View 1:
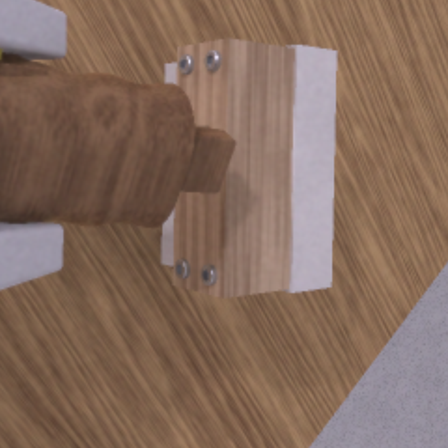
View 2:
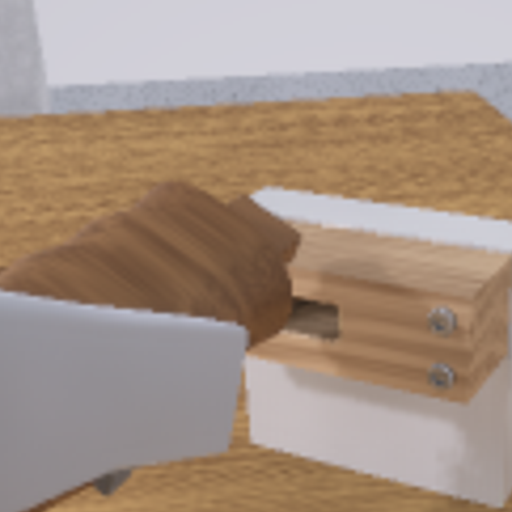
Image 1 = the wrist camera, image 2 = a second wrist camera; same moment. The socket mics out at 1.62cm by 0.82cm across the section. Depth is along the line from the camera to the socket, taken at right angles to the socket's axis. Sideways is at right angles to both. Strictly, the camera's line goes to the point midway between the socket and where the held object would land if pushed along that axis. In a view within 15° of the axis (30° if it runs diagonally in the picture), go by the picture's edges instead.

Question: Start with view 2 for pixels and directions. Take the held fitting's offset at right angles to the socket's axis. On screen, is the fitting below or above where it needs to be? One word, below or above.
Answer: above

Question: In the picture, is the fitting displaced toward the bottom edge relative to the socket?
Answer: No

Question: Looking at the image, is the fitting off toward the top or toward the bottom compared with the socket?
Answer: It's off toward the top of the image.

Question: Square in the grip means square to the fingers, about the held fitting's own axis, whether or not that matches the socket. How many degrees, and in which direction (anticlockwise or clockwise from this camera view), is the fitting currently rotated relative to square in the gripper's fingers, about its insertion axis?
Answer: 25.9°, clockwise

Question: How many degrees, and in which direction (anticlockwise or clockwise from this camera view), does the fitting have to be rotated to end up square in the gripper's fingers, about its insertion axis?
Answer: 25.9°, anticlockwise

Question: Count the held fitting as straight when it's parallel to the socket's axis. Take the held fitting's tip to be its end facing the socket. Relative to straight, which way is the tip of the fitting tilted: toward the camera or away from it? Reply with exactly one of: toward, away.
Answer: toward

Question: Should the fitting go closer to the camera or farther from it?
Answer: Farther

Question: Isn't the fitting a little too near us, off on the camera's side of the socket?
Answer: Yes

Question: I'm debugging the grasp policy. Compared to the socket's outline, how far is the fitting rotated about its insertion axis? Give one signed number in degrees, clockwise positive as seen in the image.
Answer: 26.0°
